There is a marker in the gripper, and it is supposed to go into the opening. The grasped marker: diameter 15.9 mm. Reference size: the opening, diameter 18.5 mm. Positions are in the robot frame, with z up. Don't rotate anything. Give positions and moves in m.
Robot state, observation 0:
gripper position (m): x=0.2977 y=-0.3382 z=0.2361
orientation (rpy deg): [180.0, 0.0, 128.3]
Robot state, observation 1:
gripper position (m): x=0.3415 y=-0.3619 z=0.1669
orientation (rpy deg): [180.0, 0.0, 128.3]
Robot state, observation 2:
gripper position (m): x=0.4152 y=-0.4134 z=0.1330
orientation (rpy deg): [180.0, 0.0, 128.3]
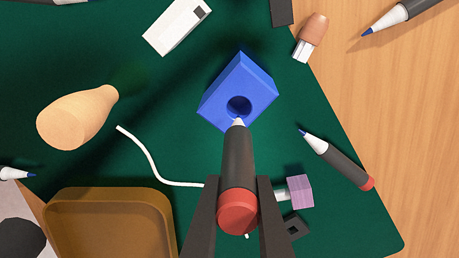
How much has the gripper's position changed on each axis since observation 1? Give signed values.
x=0.0737 y=-0.0515 z=-0.0339
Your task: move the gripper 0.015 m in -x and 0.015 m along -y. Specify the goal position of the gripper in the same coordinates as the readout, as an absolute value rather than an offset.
x=0.4002 y=-0.4284 z=0.1330
